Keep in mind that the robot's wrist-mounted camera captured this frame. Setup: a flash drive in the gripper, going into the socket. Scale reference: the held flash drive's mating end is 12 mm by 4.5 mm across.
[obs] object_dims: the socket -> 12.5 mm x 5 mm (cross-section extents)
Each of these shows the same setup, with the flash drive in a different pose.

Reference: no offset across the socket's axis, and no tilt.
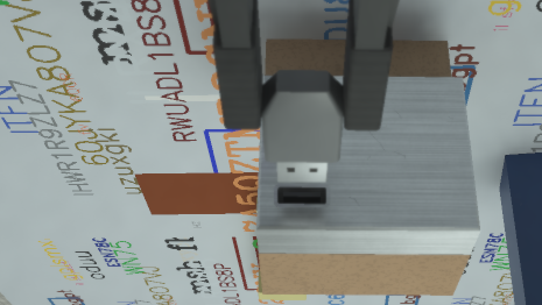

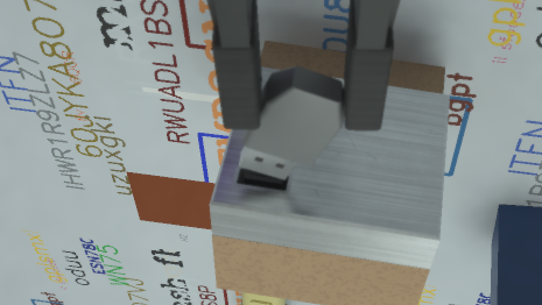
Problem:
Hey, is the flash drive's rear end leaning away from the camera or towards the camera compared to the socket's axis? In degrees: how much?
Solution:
9° towards
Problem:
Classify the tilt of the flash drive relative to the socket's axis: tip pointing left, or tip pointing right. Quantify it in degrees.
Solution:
18° left
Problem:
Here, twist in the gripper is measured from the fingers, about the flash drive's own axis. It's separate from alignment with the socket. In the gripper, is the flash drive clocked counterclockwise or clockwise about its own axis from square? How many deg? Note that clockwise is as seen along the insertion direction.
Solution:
6° clockwise
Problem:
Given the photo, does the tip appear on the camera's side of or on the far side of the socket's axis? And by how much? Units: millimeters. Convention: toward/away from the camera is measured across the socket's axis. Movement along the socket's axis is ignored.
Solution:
0 mm
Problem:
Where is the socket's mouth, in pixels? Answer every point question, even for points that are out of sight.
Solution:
(262, 179)
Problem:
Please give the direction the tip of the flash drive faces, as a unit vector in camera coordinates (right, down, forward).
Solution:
[-0.38, 0.39, 0.84]

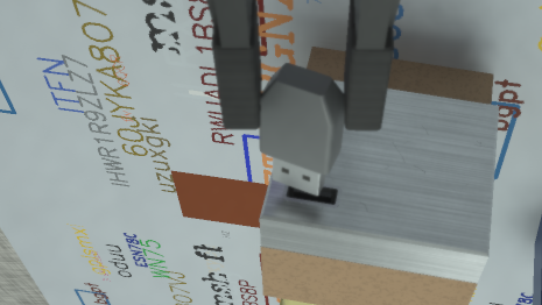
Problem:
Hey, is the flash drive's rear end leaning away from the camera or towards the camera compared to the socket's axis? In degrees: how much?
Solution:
0°
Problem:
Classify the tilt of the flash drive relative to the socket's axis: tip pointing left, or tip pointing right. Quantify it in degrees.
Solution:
1° left
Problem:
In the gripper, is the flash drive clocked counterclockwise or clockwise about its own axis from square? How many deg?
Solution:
22° clockwise
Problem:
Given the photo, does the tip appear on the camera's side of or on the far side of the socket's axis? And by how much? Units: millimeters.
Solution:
1 mm to the camera's side
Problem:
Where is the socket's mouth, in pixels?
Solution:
(312, 193)
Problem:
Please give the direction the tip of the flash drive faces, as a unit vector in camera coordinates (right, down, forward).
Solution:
[-0.05, 0.53, 0.85]

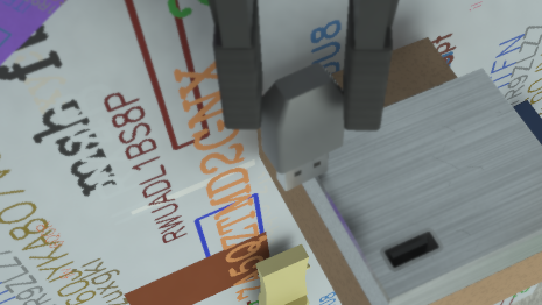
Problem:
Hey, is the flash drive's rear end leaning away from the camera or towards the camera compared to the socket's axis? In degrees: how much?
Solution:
0°
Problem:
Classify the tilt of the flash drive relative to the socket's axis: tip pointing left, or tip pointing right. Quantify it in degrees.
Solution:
0°
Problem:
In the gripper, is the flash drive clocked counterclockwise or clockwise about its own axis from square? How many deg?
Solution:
30° counterclockwise
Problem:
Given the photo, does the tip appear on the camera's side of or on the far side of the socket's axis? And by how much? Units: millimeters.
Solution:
16 mm to the far side
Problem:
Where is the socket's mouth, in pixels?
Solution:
(411, 249)
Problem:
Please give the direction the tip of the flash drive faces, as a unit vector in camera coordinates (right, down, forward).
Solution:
[-0.02, 0.46, 0.89]

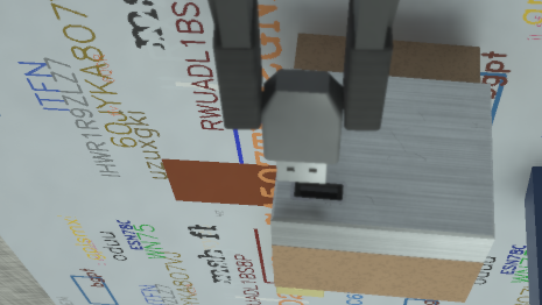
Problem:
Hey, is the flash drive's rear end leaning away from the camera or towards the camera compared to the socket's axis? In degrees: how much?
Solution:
0°
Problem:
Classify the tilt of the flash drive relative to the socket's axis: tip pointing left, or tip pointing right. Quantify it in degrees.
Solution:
0°
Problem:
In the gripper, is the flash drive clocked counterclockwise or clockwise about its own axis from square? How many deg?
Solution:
3° clockwise
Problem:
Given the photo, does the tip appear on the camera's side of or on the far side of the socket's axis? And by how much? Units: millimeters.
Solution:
1 mm to the camera's side
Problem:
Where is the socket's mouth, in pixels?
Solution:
(318, 190)
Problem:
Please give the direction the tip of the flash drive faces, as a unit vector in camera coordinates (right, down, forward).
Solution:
[-0.02, 0.46, 0.89]

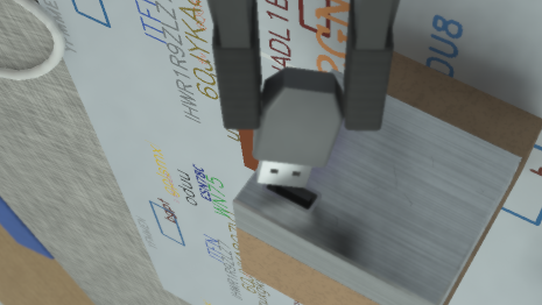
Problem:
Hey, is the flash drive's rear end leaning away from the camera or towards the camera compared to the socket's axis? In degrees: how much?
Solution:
2° away
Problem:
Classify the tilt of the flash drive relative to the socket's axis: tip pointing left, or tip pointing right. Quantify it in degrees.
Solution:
11° left
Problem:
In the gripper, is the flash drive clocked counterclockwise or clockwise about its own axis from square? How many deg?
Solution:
0°
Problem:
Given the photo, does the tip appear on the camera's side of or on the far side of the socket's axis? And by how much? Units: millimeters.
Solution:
1 mm to the far side
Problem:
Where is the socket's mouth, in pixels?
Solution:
(291, 191)
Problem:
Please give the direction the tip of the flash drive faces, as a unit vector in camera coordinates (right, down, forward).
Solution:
[-0.20, 0.50, 0.84]

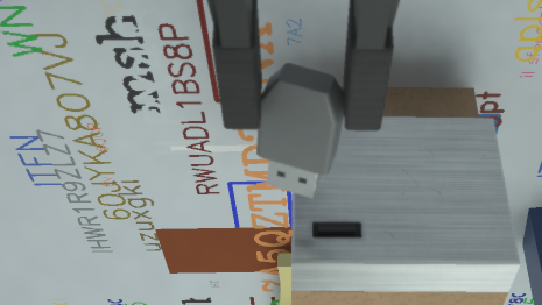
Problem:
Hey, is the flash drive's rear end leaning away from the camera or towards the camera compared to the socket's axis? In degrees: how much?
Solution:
0°
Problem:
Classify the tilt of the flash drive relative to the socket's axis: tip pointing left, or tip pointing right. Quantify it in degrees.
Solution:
5° left
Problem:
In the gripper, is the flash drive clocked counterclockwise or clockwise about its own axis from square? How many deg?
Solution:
16° clockwise
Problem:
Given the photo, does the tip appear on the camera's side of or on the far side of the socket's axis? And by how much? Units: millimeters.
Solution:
4 mm to the far side
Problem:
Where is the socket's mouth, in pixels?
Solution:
(337, 230)
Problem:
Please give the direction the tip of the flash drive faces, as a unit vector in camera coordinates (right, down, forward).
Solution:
[-0.10, 0.56, 0.82]

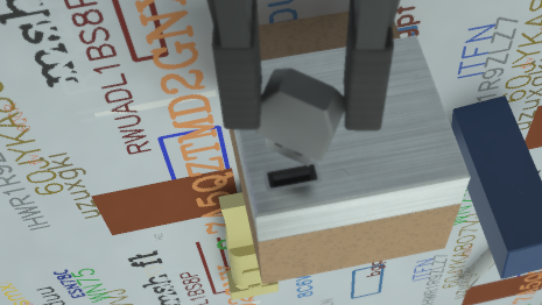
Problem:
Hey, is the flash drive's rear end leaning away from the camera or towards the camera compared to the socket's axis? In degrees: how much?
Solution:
14° towards
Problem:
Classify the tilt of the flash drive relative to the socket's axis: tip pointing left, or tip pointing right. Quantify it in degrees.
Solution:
6° left
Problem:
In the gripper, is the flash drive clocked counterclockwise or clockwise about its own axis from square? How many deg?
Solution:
22° clockwise
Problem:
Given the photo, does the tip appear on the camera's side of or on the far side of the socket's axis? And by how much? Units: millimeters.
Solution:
2 mm to the far side
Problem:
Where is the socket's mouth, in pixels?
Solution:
(292, 176)
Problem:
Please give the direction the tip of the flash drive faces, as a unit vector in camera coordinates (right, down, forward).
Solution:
[-0.13, 0.23, 0.96]
